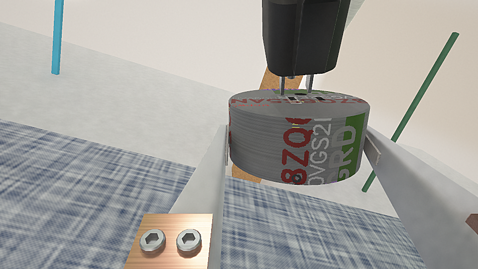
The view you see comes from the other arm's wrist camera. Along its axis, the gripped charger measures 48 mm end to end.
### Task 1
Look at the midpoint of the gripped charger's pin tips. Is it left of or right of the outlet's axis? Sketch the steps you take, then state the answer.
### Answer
Tip at (293, 84), outlet at (303, 96)
Gap along the axis ≈ 4.7 mm
Pushed straight in, it lands at (292, 93)
Its miss has a component of 11.3 px left
Scale that way ≈ 2.1 px/mm
Offset = 11.3 / 2.1 = 5.4 mm
=> left
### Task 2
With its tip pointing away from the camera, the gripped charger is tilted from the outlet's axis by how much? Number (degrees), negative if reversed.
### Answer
29
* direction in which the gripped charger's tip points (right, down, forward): [0.08, 0.67, 0.74]
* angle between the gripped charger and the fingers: 0 degrees
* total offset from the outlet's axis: 8.6 mm
